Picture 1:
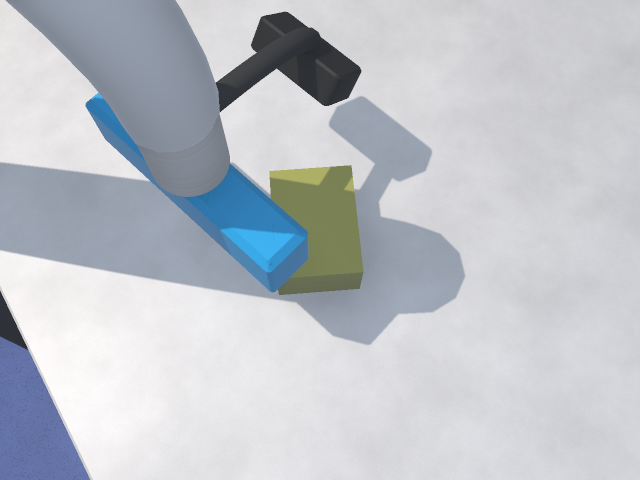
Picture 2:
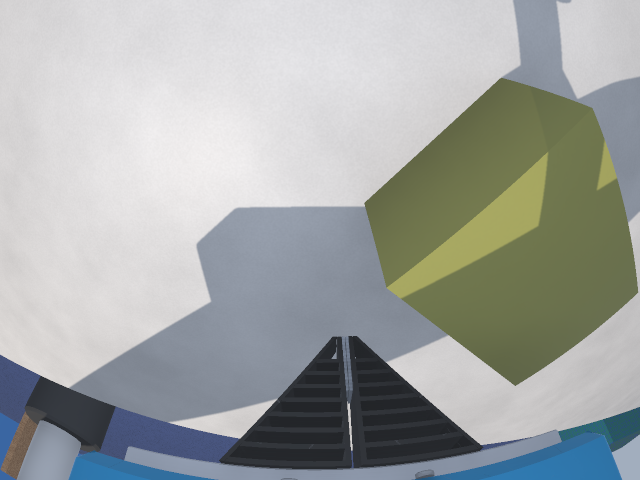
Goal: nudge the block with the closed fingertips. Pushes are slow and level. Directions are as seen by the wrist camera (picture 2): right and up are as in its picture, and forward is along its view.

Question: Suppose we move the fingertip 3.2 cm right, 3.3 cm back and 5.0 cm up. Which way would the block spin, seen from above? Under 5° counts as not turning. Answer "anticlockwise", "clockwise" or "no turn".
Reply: clockwise
